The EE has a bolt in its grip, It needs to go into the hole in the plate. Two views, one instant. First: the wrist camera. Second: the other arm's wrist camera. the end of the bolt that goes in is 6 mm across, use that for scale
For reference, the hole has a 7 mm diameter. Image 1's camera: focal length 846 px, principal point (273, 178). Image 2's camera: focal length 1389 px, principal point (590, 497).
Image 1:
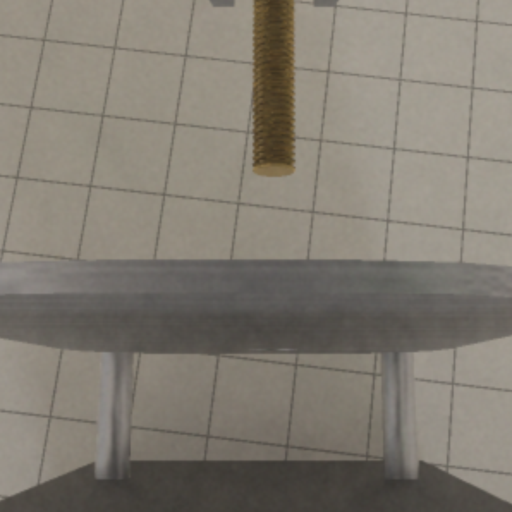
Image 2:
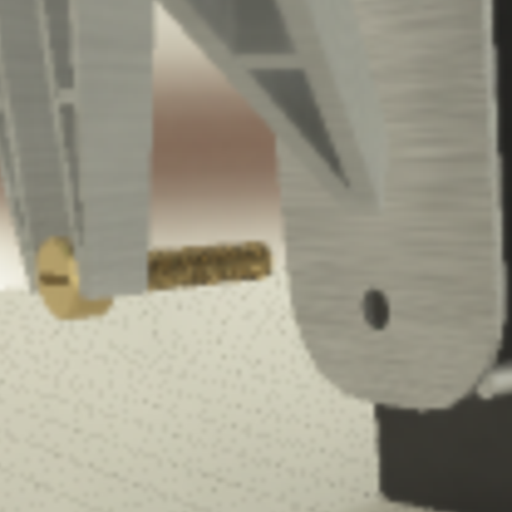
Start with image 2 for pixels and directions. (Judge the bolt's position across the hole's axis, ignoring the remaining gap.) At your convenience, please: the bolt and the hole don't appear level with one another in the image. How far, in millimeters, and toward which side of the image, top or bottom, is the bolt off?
Toward the top, 9.7 mm

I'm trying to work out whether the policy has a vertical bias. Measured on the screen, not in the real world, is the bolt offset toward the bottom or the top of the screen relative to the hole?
Top

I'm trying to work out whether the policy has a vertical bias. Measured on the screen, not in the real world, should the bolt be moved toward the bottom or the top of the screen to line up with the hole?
Bottom

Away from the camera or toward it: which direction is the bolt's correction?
Away from the camera.

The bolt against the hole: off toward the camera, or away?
toward the camera

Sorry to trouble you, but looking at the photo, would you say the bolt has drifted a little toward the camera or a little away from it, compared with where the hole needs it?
toward
